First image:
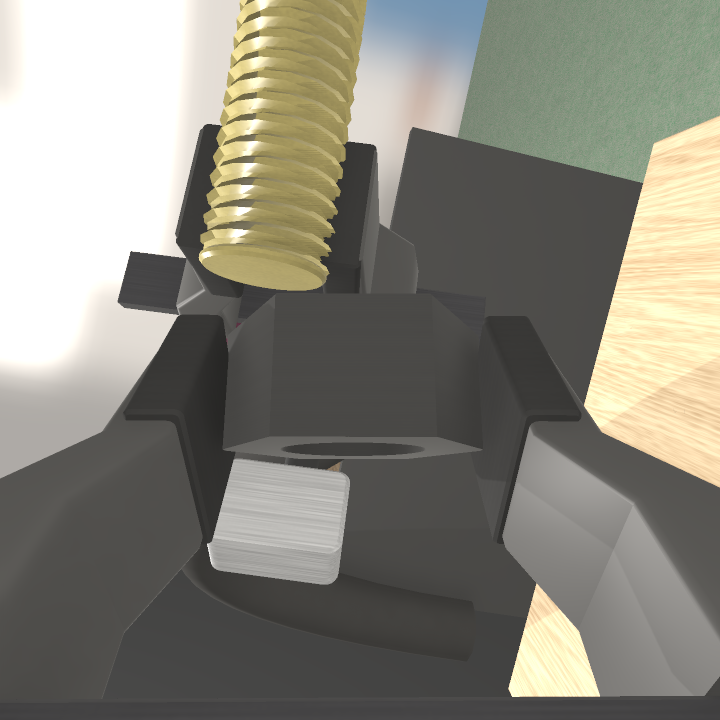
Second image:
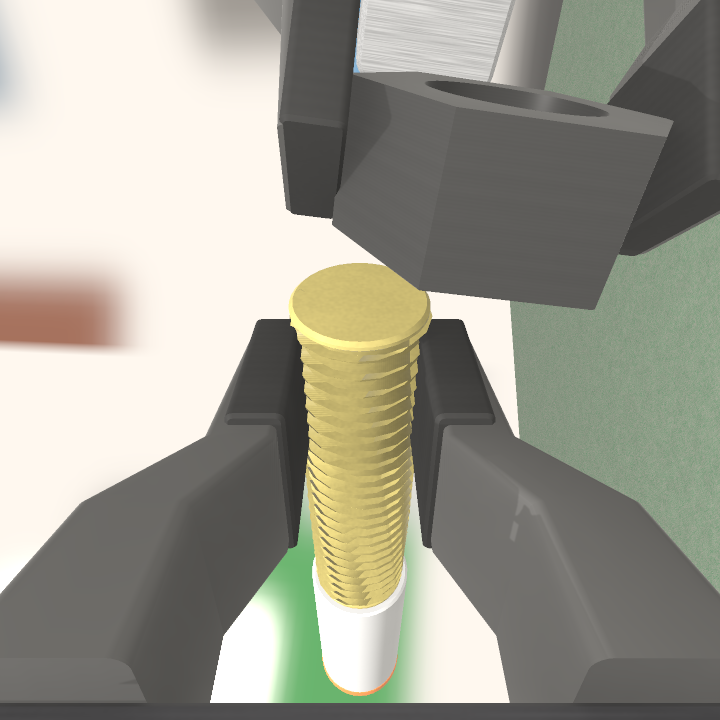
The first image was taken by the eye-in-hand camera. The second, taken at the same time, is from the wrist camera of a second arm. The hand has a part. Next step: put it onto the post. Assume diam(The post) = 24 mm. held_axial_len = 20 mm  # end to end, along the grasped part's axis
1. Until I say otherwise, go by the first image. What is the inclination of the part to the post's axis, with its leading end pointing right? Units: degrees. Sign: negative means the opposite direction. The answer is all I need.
-6.2

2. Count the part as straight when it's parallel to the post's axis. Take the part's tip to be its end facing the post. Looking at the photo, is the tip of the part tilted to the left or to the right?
To the left.

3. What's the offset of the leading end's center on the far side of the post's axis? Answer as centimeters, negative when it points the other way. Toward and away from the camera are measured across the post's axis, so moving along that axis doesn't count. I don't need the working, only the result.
-0.38

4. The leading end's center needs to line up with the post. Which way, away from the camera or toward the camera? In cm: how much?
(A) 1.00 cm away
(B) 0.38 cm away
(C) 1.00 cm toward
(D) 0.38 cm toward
B

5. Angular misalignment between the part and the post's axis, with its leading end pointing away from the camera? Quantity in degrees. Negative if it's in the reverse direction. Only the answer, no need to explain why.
9.6

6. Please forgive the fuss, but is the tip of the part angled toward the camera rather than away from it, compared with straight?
No
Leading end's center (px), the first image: (353, 333)
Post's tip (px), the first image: (263, 274)
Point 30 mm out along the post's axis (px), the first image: (237, 439)
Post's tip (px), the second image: (359, 298)
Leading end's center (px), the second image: (476, 244)
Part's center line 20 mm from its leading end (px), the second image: (514, 100)
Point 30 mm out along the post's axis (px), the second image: (359, 99)
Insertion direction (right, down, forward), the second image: [0.00, 0.74, 0.67]
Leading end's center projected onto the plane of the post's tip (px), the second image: (468, 292)
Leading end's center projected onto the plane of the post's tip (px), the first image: (360, 284)

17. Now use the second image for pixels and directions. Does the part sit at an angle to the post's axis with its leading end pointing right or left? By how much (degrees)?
Left, 6.2°

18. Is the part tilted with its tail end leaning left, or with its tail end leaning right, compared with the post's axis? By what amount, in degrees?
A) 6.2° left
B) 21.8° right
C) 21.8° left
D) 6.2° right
D

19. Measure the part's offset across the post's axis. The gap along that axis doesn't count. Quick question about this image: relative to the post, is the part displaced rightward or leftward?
It's displaced rightward.

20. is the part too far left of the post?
no
